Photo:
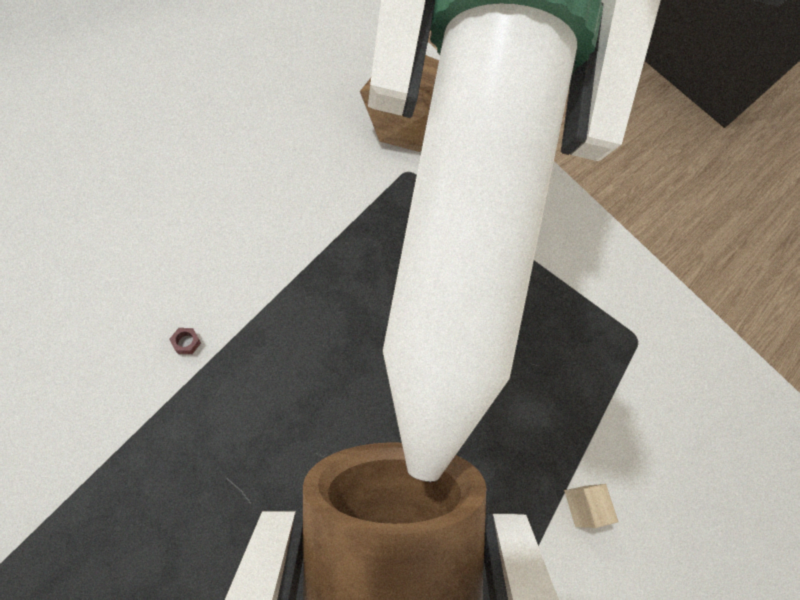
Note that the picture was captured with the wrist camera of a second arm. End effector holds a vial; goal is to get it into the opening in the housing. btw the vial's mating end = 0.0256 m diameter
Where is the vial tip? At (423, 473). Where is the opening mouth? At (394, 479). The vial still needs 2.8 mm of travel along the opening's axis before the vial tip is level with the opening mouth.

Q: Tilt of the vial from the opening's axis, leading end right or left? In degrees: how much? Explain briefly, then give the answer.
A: Leading end at (423, 473)
50 mm back along its center line: (471, 230)
If it were straight, that would be at (428, 223)
The difference has a component of 44.9 px right
At about 5.15 px/mm, that's 44.9 / 5.15 = 8.7 mm
Its back end leans asin(8.7 / 50) = 10° that way, so its leading end points left
Answer: 10° left
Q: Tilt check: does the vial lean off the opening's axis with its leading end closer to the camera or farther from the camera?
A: closer
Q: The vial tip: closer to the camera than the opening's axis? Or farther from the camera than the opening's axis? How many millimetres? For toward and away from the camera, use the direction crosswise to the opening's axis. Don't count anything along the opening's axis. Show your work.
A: Leading end at (423, 473), opening at (394, 479)
Gap along the axis ≈ 2.8 mm
Pushed straight in, it lands at (423, 487)
Its miss has a component of 6.7 px closer to the camera
Scale that way ≈ 2.42 px/mm
Offset = 6.7 / 2.42 = 2.8 mm
Answer: 2.8 mm closer
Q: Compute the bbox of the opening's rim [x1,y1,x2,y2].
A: [328, 451, 461, 516]
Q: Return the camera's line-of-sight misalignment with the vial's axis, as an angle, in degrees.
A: 69
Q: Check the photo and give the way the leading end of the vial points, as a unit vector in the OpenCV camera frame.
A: [-0.19, 0.98, 0.03]
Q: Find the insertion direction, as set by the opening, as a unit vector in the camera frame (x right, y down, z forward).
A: [-0.01, 0.99, 0.11]
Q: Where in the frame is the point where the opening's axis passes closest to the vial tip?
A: (395, 466)
